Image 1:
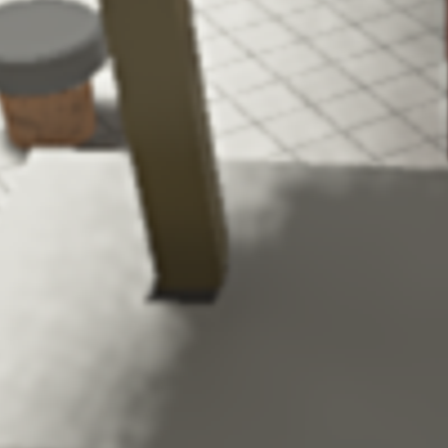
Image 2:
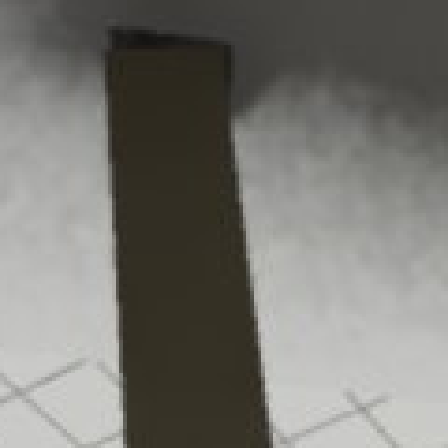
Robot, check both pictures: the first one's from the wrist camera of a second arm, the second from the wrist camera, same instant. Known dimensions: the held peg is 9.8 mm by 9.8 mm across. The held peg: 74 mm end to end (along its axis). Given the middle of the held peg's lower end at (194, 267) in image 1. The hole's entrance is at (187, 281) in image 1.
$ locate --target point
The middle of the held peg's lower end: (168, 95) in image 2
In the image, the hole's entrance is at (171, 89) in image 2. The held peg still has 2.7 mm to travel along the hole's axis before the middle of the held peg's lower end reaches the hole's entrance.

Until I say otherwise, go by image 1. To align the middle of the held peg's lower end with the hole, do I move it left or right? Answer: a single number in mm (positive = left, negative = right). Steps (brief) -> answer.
Leading end at (194, 267), hole at (187, 281)
Gap along the axis ≈ 2.7 mm
Pushed straight in, it lands at (196, 282)
Its miss has a component of 8.0 px right
Scale that way ≈ 6.81 px/mm
Offset = 8.0 / 6.81 = 1.2 mm
Answer: 1.2
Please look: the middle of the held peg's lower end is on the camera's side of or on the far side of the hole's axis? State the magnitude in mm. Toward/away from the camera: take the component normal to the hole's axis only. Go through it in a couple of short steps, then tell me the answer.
Image 1: leading end at (194, 267), hole at (187, 281)
Image 2: leading end at (168, 95), hole at (171, 89)
Let g be the gap along the axis, d the offset away from image 1's camera, and s the offset to the right in image 1
s ≈ 1.2 mm
In image 1 it looks 2.0 mm out along the axis: 0.81 g + 0.58 d = 2.0
In image 2 it looks -0.1 mm across the axis (right is positive): -0.9 d - 0.44 s = -0.1
Solving: g = 2.8 mm, d = -0.5 mm
Answer: 0.5 mm to the camera's side
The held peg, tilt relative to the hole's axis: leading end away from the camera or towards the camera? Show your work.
If it were straight, the held peg would be seen about 55° from end-on
It's seen about 46° from end-on
Its rear end leans 55 - 46 = 9° towards the camera, so its leading end points away from the camera
Answer: Away
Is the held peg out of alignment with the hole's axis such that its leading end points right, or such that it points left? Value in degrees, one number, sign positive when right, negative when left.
2
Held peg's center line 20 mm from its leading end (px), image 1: (175, 165)
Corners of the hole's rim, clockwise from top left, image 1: (162, 260), (228, 263), (214, 304), (145, 300)
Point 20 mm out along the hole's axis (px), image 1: (172, 167)
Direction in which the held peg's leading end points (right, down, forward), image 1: [0.02, 0.69, 0.73]
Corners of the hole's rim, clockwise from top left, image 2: (110, 27), (232, 46), (227, 147), (113, 130)
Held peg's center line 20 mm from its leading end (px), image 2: (182, 249)
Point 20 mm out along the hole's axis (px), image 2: (144, 238)
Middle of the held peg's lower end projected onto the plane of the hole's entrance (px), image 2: (172, 77)
